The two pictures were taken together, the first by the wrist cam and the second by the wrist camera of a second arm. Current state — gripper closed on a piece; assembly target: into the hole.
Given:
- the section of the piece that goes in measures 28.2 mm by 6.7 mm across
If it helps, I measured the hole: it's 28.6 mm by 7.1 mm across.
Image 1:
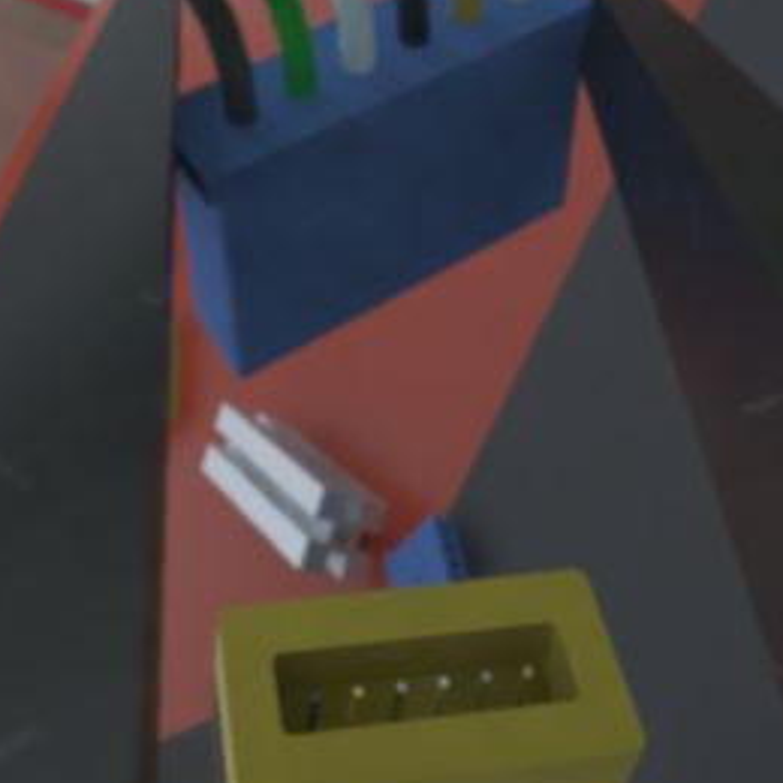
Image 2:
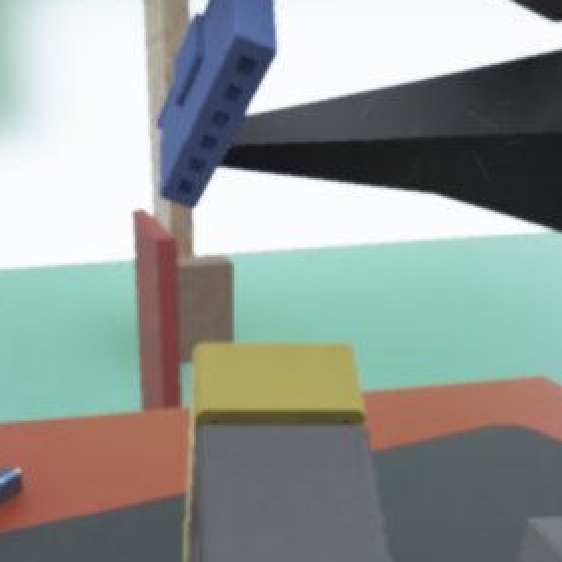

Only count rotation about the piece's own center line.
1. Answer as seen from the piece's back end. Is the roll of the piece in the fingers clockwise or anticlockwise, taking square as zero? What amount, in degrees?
anticlockwise, 28°

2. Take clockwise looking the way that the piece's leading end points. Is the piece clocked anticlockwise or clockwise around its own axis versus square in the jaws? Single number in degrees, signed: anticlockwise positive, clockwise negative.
28

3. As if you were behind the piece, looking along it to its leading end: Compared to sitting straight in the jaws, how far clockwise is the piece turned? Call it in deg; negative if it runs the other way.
-28

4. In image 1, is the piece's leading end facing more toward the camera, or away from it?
away

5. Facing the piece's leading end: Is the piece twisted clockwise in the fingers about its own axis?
yes
